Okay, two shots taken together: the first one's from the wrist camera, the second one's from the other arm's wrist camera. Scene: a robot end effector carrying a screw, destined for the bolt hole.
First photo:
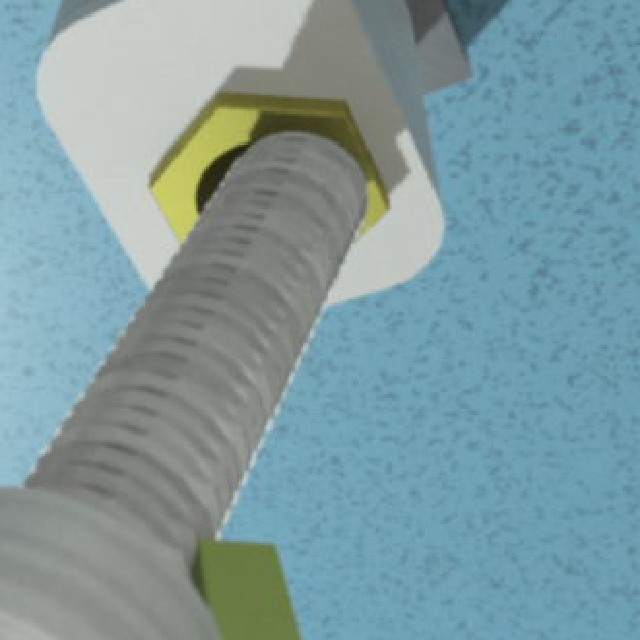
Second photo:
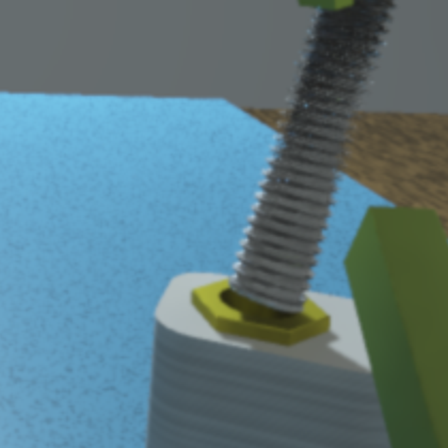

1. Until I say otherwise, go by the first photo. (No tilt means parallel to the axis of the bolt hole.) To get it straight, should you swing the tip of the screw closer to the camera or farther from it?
closer
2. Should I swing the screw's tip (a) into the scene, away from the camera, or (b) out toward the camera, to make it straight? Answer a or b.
b
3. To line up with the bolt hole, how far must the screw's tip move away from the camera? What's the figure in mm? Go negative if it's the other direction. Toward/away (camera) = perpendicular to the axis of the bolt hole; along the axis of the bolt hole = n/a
3.6
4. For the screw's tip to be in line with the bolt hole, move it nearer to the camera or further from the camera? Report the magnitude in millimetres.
3.6 mm further
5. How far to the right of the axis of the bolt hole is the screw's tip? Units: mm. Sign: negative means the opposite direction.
4.5
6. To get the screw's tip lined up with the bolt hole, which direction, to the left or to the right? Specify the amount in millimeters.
4.5 mm left
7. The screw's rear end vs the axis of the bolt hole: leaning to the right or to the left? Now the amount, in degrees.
14° left
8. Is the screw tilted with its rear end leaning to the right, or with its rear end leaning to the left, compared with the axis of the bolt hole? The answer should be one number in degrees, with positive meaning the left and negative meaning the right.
14
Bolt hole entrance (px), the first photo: (266, 199)
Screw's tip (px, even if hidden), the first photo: (298, 191)
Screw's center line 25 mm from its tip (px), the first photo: (250, 279)
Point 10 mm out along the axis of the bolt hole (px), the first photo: (265, 238)
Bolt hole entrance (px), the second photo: (259, 301)
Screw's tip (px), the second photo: (264, 297)
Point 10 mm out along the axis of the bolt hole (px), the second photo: (262, 264)
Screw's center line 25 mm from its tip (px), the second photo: (293, 204)
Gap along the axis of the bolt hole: 3.5 mm
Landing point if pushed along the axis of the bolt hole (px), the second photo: (263, 310)
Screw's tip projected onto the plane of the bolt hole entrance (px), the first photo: (298, 178)
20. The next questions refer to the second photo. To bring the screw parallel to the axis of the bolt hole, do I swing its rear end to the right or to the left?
Left
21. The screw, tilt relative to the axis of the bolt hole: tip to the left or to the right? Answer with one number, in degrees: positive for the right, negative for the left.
-11
